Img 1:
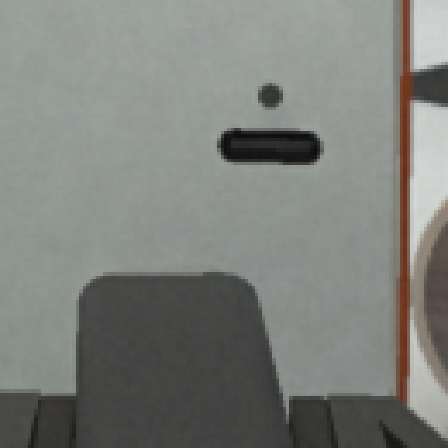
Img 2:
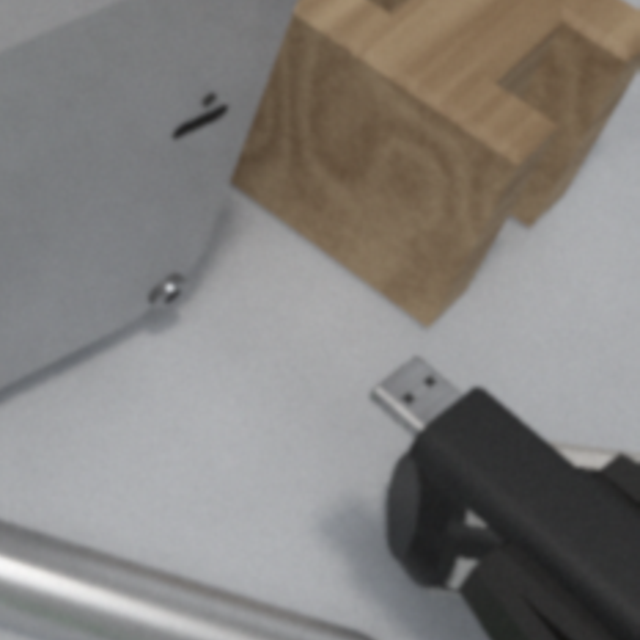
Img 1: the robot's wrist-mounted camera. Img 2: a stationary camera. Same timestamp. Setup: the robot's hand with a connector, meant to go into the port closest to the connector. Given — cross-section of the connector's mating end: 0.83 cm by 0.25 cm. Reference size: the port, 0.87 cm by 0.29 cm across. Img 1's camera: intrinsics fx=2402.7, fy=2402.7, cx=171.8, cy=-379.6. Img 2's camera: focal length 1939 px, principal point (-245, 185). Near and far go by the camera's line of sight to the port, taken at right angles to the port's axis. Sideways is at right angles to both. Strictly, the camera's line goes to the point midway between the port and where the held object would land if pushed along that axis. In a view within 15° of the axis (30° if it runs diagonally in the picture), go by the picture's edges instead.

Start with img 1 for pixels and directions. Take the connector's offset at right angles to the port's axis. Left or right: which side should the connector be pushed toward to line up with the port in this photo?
right
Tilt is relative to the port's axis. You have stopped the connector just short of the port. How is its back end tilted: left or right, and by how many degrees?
Right, 8°
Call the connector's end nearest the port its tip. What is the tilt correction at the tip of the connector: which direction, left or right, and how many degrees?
Right, 8°
